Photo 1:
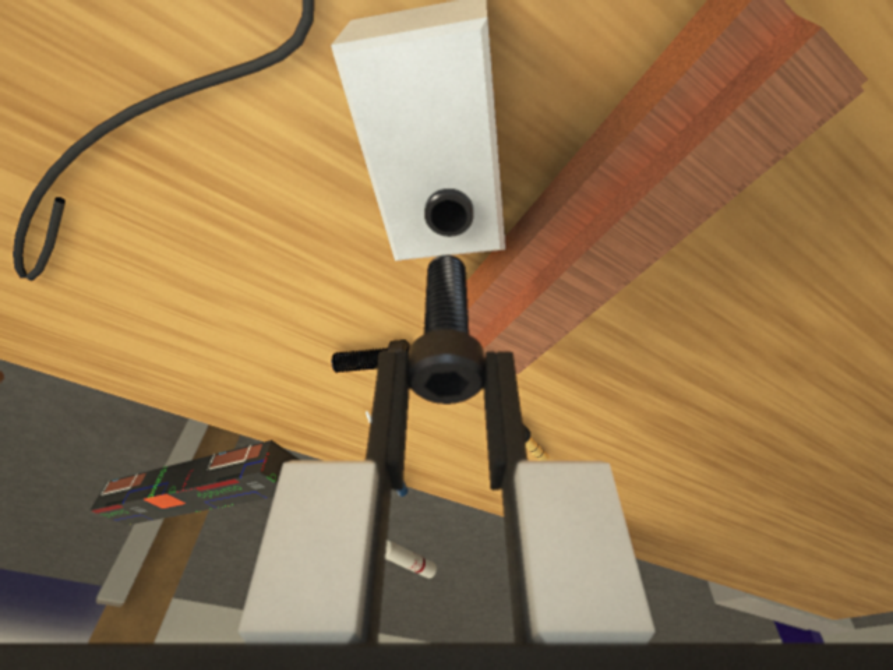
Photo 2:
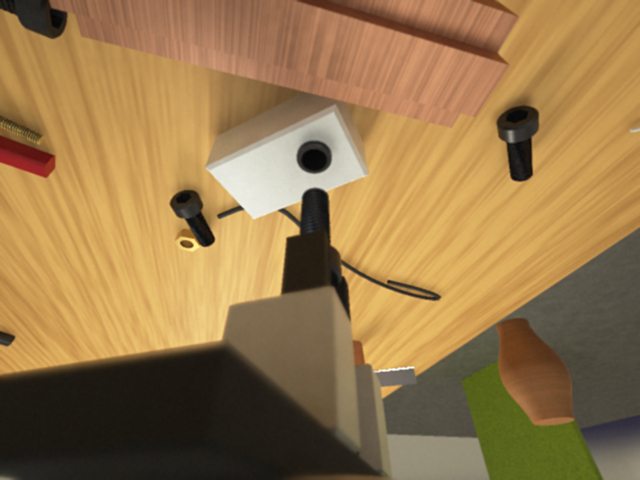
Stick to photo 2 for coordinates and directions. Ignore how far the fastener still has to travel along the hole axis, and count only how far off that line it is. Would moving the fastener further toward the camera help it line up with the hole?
No
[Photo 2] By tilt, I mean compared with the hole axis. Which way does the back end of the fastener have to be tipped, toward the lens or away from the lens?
Away from the lens
